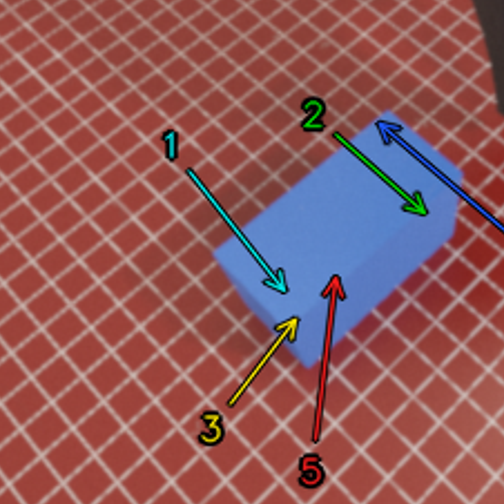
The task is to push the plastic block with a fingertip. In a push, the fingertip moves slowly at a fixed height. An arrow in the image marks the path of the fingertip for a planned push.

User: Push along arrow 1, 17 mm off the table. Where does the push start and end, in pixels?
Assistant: From (189, 171) to (283, 290)

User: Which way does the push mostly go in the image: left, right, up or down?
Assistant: down

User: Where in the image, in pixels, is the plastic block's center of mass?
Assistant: (346, 243)

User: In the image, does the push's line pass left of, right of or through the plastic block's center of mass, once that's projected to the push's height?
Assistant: Left of it

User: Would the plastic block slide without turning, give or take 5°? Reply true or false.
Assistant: false
